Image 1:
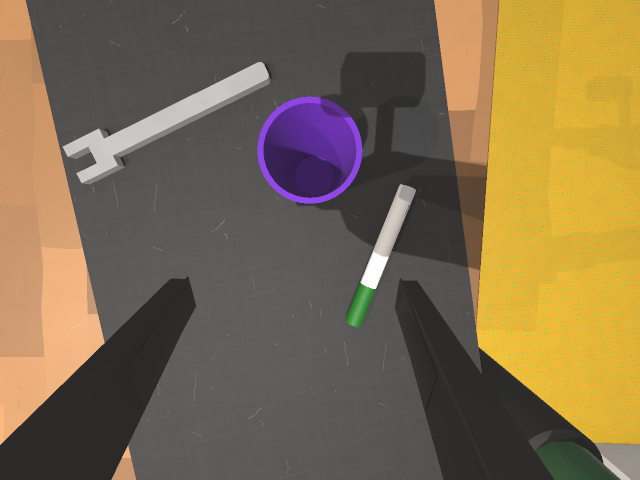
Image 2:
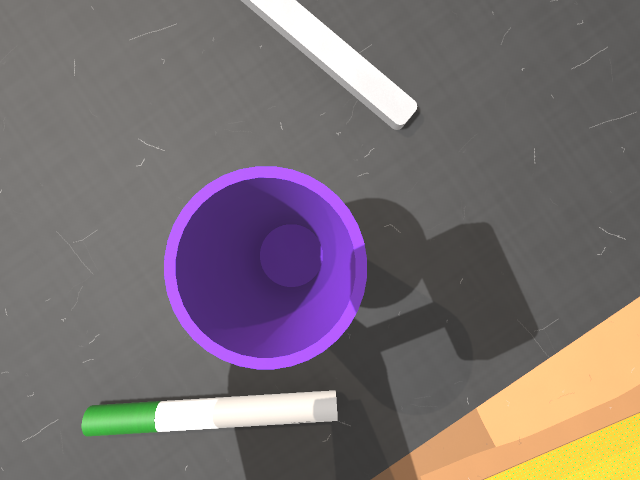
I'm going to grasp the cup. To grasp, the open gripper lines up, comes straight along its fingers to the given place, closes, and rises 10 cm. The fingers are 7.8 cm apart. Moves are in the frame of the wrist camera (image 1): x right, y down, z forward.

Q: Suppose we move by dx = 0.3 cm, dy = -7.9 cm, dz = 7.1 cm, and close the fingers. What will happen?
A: It's held firmly, and lifts cleanly.
